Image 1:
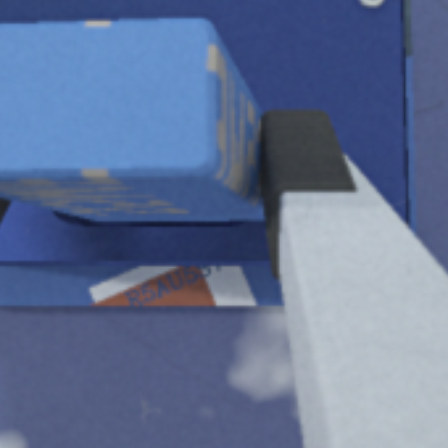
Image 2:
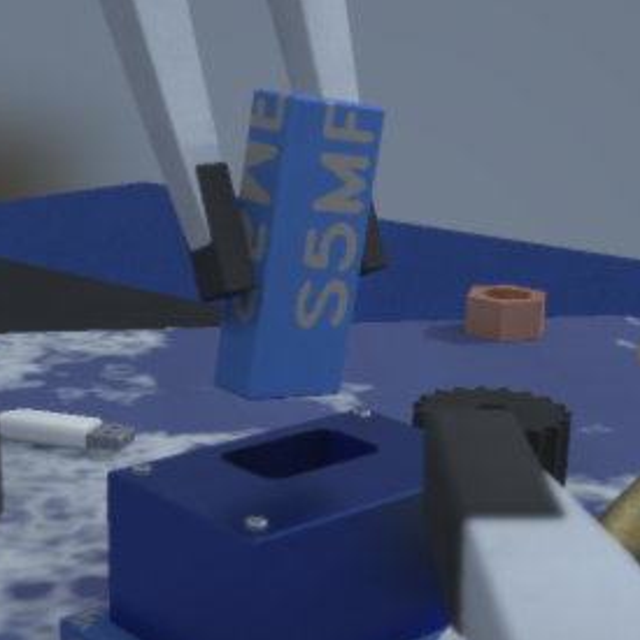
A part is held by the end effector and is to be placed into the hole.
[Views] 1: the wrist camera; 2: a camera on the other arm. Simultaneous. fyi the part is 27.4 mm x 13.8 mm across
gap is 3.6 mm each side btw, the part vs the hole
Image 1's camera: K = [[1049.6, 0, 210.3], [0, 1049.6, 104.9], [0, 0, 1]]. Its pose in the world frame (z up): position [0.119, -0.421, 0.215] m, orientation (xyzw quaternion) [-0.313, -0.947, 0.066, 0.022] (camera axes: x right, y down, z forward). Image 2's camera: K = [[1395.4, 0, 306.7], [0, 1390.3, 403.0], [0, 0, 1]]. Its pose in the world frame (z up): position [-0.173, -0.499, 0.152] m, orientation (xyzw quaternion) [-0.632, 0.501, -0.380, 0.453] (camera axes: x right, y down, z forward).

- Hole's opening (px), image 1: [155, 160]
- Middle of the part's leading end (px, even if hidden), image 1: [181, 174]
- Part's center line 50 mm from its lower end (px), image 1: [99, 122]
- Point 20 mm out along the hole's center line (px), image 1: [147, 148]
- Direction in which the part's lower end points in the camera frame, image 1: [0.14, 0.17, 0.98]
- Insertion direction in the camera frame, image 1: [0.00, 0.14, 0.99]
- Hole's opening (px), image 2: [300, 452]
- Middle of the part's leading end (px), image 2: [277, 389]
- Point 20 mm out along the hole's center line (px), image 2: [303, 367]
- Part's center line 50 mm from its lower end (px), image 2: [311, 165]
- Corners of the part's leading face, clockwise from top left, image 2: [213, 384], [301, 380], [338, 394], [249, 400]
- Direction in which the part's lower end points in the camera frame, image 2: [-0.15, 0.96, 0.23]
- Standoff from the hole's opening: 14.9 mm
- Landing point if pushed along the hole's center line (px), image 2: [275, 452]
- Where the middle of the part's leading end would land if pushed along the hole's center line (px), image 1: [183, 180]

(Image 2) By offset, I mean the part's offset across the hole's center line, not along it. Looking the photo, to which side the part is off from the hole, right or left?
Left

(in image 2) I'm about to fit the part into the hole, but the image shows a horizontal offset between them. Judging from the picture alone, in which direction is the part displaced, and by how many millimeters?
Left, 5.6 mm.

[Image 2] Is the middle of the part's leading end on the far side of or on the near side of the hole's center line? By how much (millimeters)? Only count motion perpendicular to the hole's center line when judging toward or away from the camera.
Near side, 0.6 mm

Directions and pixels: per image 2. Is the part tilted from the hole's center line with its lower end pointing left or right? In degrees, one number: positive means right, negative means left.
-7

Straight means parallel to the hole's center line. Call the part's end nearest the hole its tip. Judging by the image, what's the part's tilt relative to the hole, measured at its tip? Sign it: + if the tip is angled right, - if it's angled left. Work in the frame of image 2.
-7°

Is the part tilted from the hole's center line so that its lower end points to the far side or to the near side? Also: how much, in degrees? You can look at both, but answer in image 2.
Near side, 4°

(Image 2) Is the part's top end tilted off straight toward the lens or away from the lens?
Away from the lens, 4 degrees.
